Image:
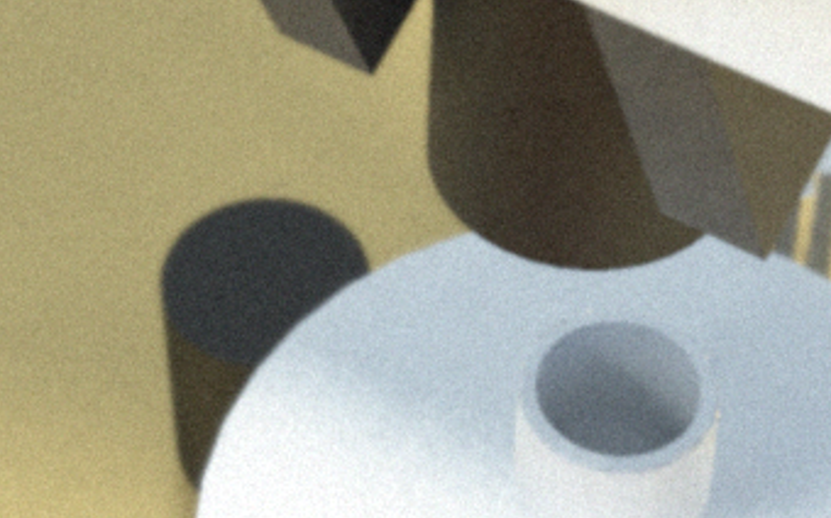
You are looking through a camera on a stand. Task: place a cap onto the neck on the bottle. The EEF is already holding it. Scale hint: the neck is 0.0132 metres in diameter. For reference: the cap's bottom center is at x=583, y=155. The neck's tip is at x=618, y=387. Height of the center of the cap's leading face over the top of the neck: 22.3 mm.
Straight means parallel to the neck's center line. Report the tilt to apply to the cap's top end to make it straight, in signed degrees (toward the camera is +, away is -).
+4°
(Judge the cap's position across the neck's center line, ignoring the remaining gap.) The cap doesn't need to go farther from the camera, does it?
No, it doesn't.
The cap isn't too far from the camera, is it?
Yes, it is.
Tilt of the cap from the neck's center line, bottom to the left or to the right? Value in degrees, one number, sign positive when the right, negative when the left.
-1
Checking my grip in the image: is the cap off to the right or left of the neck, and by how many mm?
Left, 3.1 mm
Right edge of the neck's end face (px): x=719, y=395
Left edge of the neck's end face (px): x=517, y=379
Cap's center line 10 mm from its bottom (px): x=593, y=38
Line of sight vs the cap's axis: 43°
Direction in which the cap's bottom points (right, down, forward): [0.01, 0.73, 0.68]
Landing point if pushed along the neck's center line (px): x=571, y=372
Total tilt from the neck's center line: 4°
